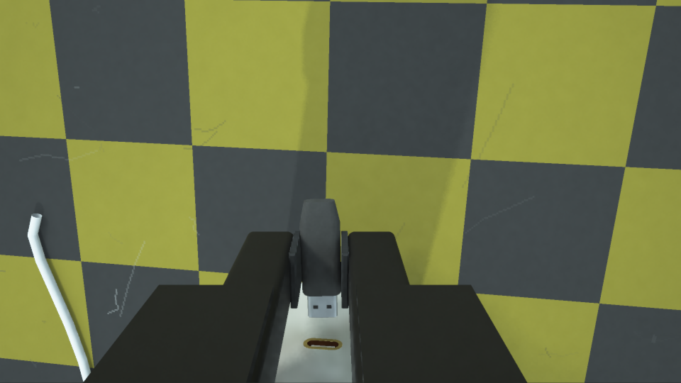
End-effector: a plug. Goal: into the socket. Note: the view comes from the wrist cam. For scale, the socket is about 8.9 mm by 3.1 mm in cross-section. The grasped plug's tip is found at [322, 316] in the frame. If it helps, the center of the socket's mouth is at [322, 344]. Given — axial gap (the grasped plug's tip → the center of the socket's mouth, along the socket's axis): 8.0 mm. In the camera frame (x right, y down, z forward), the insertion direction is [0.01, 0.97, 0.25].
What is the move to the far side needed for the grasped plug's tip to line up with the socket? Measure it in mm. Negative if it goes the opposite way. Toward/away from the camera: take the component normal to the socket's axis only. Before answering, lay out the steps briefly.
Leading end at [322, 316], socket at [322, 344]
Gap along the axis ≈ 8.0 mm
Pushed straight in, it lands at [323, 341]
Its miss has a component of 2.5 px to the far side
Scale that way ≈ 2.0 px/mm
Offset = 2.5 / 2.0 = 1.2 mm
So: -1.2
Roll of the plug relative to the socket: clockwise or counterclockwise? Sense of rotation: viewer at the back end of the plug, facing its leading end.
counterclockwise
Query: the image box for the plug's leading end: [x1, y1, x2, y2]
[308, 313, 337, 318]
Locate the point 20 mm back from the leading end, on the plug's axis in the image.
[320, 247]
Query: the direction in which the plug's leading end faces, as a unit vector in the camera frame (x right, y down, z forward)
[0.02, 0.98, 0.20]
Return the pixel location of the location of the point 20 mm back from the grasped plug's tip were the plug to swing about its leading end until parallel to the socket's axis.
[321, 248]
